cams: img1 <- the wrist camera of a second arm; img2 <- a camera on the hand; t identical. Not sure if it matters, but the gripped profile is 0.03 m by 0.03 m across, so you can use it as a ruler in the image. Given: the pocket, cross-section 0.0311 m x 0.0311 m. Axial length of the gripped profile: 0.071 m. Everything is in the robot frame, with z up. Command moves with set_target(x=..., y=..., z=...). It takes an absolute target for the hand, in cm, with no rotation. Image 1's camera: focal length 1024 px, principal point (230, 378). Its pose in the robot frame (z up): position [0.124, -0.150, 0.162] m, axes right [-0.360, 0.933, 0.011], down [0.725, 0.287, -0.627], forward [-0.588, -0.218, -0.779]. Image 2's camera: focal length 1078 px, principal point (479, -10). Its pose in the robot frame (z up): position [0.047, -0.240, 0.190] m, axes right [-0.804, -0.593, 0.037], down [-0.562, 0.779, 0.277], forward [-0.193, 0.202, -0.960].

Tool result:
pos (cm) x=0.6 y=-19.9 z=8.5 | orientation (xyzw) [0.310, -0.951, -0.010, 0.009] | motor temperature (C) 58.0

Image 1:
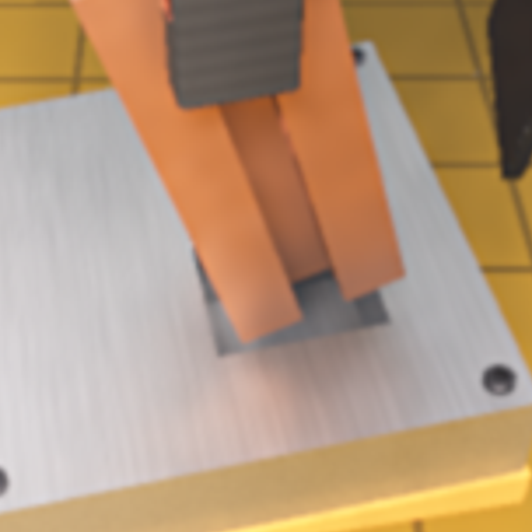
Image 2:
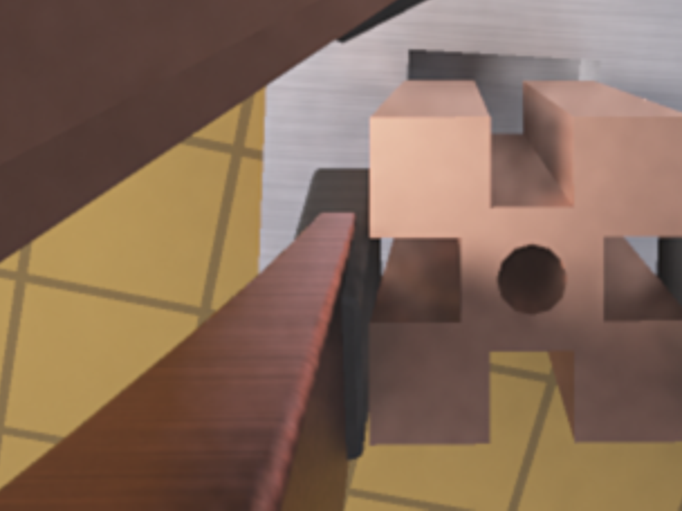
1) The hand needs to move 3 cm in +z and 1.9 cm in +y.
set_target(x=0.6, y=-18.0, z=11.5)
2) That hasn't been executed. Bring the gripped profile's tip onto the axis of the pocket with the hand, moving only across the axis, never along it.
set_target(x=0.7, y=-20.1, z=8.5)
